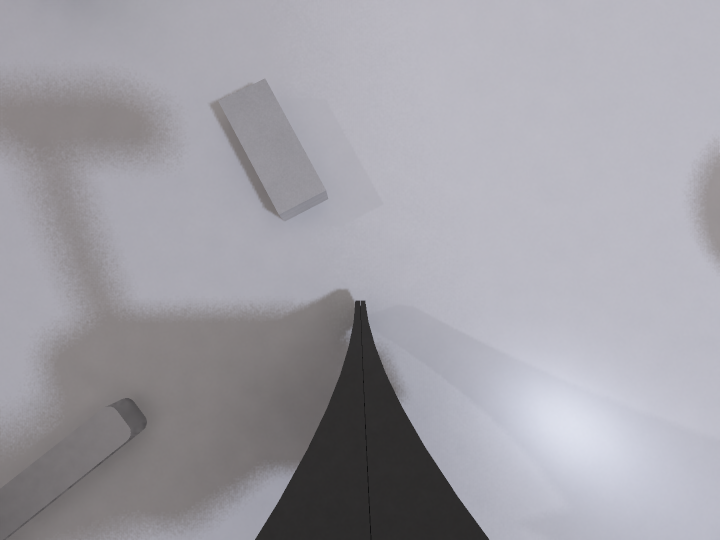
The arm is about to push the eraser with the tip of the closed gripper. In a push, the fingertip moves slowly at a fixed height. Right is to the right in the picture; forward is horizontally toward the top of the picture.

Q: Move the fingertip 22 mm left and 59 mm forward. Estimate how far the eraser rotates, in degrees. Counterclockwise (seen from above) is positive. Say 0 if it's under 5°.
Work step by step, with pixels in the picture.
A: The push goes from [359, 308] to [311, 181].
In the picture, it goes mostly up.
The center of mass is at [275, 152].
The push's line passes right of the center of mass.
Pushing up, right of the center of mass, turns it counterclockwise.
Answer: 9
